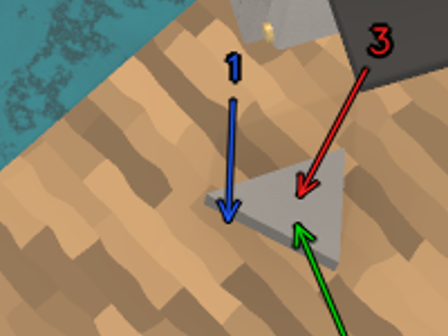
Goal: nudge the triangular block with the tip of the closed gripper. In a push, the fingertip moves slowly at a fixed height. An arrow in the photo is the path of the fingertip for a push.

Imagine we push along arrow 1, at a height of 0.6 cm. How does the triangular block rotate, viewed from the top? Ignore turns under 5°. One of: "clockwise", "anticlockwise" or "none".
anticlockwise

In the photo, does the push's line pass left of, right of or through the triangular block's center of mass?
Left of it

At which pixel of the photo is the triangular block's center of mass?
[294, 206]

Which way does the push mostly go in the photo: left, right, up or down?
down
